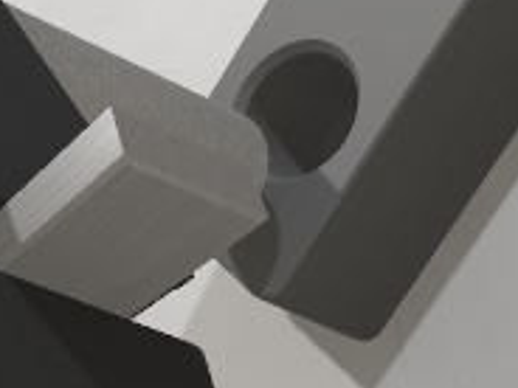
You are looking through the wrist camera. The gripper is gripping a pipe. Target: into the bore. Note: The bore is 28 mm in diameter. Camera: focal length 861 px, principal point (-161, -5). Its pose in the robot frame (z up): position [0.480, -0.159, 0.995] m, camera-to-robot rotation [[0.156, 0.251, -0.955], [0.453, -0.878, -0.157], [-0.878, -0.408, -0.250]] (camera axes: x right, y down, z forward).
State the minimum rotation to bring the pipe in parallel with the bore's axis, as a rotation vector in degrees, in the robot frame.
[-1, 0, 0]
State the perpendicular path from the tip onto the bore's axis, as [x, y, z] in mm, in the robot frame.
[-3.4, 17.8, 0.0]
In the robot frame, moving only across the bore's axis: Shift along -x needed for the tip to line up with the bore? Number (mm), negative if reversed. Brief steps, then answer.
Move down in the image ≈ -18.1 mm, along [0.11, -0.99, 0.00]
Move farther from the camera ≈ 1.5 mm, along [-0.99, -0.11, 0.00]
x: -18.1 × 0.11 + 1.5 × -0.99 = -3.5 mm
Answer: 3.5
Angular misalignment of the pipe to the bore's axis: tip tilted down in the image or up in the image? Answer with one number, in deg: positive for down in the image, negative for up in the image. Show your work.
Tip at (216, 172)
30 mm back along its center line: (97, 119)
If it were straight, that would be at (97, 117)
The difference has a component of 1.7 px down in the image
At about 5.12 px/mm, that's 1.7 / 5.12 = 0.3 mm
Its back end leans asin(0.3 / 30) = 1° that way, so its tip points up in the image
Answer: -1
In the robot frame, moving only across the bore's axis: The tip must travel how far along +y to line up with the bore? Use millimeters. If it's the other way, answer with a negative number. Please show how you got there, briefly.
Move down in the image ≈ -18.1 mm, along [0.11, -0.99, 0.00]
Move farther from the camera ≈ 1.5 mm, along [-0.99, -0.11, 0.00]
y: -18.1 × -0.99 + 1.5 × -0.11 = 17.8 mm
Answer: 17.8
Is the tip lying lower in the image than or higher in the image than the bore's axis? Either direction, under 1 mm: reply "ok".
Lower
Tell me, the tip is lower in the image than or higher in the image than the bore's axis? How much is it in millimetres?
Lower, 18.1 mm
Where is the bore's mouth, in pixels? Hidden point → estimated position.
(289, 110)
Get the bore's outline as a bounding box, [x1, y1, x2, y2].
[236, 48, 350, 174]
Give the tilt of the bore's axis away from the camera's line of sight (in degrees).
48 degrees
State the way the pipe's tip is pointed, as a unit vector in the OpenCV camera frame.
[0.88, 0.40, 0.25]
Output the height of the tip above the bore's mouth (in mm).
10.3 mm
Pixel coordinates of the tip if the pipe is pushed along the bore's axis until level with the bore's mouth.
(254, 189)
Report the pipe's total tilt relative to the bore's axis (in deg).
1 degree
